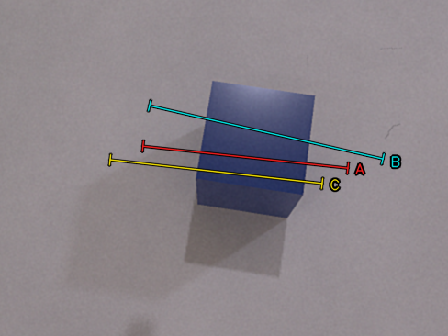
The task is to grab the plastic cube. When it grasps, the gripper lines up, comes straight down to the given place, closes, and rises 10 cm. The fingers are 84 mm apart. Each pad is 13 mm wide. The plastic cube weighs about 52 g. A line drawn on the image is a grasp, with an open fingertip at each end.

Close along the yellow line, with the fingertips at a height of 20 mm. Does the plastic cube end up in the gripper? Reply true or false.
true
